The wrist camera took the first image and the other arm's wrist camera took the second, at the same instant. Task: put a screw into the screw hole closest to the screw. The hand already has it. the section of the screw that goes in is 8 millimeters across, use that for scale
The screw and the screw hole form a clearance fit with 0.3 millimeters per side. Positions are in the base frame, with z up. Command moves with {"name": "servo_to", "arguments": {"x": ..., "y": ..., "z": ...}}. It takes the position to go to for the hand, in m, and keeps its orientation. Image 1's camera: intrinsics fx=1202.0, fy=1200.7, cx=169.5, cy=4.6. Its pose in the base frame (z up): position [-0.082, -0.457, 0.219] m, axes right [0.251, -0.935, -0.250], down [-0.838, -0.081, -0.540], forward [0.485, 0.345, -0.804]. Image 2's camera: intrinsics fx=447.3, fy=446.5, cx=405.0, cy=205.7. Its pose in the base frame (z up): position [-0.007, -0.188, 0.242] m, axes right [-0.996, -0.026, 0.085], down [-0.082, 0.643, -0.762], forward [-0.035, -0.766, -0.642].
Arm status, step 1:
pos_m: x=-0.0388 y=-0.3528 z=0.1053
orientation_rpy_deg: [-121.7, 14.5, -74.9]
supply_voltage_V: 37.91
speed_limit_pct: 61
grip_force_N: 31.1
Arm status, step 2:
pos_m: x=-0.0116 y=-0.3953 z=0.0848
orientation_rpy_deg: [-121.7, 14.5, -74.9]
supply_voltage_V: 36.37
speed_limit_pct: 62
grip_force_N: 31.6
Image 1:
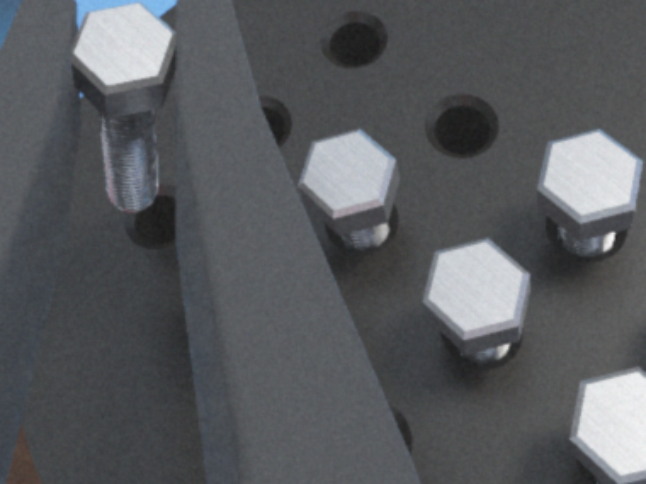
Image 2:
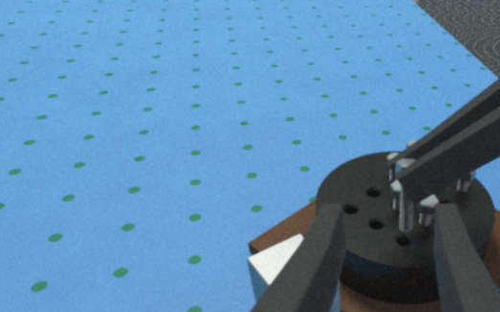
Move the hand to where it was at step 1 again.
{"name": "servo_to", "arguments": {"x": -0.0388, "y": -0.3528, "z": 0.1053}}
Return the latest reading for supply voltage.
36.37 V
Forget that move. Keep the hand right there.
{"name": "servo_to", "arguments": {"x": -0.0116, "y": -0.3953, "z": 0.0848}}
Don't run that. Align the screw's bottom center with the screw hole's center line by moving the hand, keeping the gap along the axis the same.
{"name": "servo_to", "arguments": {"x": -0.0113, "y": -0.3965, "z": 0.0848}}
